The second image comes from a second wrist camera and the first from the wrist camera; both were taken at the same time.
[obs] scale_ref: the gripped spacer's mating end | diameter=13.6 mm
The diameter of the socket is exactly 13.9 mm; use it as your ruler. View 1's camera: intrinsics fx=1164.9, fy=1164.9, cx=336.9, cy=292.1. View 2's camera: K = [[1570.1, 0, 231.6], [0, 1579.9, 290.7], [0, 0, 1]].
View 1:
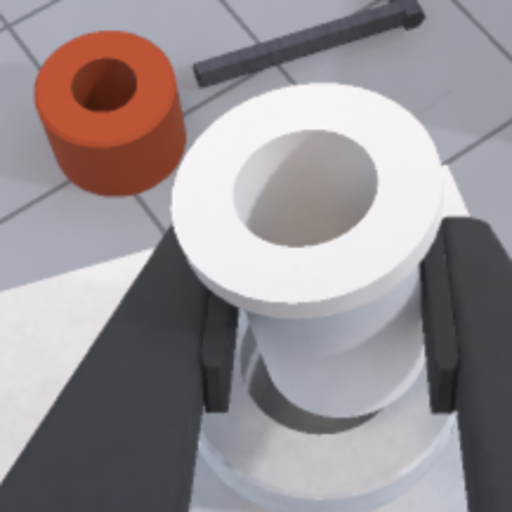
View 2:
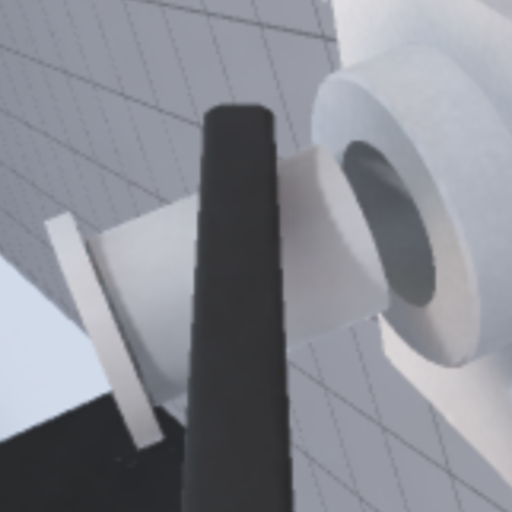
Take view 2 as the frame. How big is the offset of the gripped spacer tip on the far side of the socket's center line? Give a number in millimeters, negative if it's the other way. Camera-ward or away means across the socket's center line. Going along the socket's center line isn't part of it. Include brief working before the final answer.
View 2: tip at [352, 226], socket at [387, 224]
View 1: tip at [345, 343], socket at [321, 356]
Let g be the gap along the axis, d the offset away from view 2's camera, and s the offset downward in view 2
s ≈ -0.9 mm
In view 2 it looks 2.5 mm out along the axis: 0.93 g + 0.36 d = 2.5
In view 1 it looks 2.0 mm across the axis (right is positive): -0.83 d - 0.56 s = 2.0
Solving: g = 3.4 mm, d = -1.8 mm
Answer: -1.8

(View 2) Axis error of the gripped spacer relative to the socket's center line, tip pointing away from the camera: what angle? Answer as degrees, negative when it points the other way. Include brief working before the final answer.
If it were straight, the gripped spacer would be seen about 70° from end-on
It's seen about 81° from end-on
Its rear end leans 81 - 70 = 11° away from the camera, so its tip points toward the camera
Answer: -11

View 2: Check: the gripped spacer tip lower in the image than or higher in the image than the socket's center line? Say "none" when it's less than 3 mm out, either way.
none

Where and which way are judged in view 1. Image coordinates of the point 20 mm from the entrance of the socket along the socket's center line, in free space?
[320, 247]

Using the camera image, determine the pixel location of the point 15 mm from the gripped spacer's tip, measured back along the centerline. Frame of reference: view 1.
[318, 239]

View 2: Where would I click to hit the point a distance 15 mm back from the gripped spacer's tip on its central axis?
[169, 303]

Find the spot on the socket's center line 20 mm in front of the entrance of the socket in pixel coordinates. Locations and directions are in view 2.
[155, 327]

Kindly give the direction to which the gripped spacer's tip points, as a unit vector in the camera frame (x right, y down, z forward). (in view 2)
[0.92, -0.38, 0.07]

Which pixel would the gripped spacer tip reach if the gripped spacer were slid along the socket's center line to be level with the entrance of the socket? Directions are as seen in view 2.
[390, 209]

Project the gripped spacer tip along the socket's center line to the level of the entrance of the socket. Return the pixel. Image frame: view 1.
[345, 358]

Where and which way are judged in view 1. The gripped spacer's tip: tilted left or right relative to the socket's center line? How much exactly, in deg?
8° right
